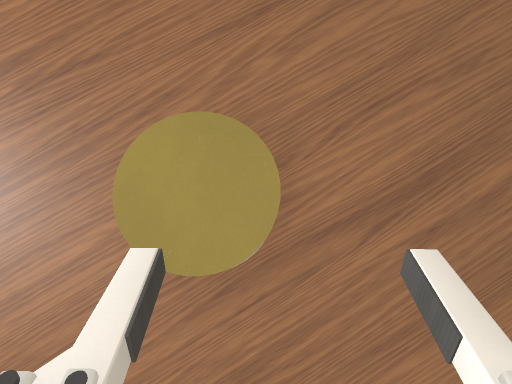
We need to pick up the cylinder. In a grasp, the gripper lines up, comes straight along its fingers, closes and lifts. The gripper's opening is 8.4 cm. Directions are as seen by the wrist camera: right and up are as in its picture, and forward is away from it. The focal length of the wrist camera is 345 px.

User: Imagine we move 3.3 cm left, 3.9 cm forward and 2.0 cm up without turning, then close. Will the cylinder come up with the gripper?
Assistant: Yes.
